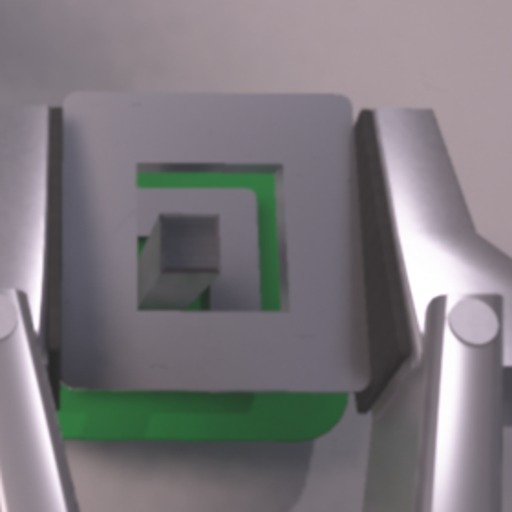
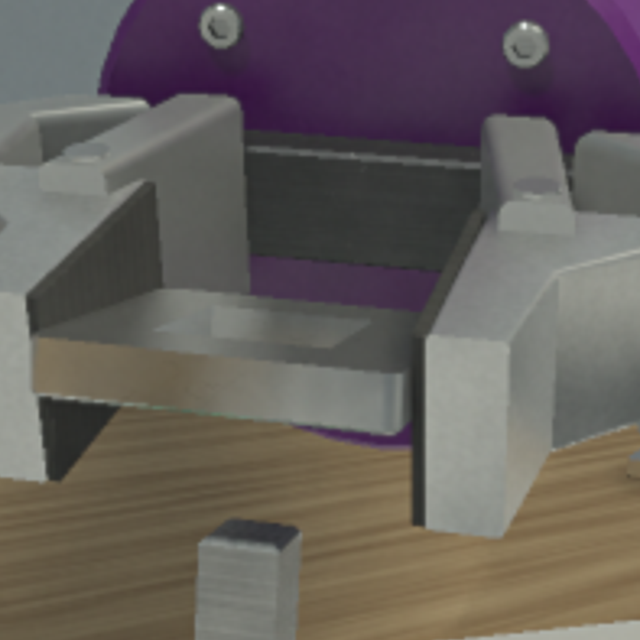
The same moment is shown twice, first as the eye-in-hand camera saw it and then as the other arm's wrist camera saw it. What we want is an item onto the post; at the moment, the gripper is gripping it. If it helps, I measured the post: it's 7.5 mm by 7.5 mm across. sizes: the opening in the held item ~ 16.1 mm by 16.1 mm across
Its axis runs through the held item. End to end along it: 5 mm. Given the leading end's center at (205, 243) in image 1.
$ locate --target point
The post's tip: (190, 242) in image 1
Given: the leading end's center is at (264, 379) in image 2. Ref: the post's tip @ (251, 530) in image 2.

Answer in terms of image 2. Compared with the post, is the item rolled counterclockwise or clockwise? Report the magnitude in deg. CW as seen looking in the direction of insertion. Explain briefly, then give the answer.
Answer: Across its leading end, its midline runs from (100, 362) to (436, 398)
Matched to the post, that would run from (100, 362) to (436, 398)
So it's rolled about 0°
Answer: 0°
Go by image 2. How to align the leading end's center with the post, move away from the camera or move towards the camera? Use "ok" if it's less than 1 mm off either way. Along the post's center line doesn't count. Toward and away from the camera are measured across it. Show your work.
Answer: Leading end at (264, 379), post at (251, 530)
Gap along the axis ≈ 13.7 mm
Pushed straight on, it lands at (257, 523)
Its miss has a component of 7.0 px away from the camera
Scale that way ≈ 3.17 px/mm
Offset = 7.0 / 3.17 = 2.2 mm
Answer: towards
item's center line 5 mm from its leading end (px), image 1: (211, 236)
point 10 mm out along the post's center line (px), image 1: (200, 228)
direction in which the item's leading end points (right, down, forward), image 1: [0.00, 0.28, 0.96]
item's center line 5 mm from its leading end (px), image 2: (267, 326)
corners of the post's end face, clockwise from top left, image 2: (207, 535), (230, 517), (294, 525), (274, 544)
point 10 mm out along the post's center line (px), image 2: (256, 424)
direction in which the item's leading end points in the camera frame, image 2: [-0.06, 0.98, 0.17]
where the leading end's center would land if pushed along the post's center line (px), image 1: (192, 260)
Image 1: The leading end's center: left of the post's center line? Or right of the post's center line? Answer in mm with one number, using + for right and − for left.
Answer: 0.1
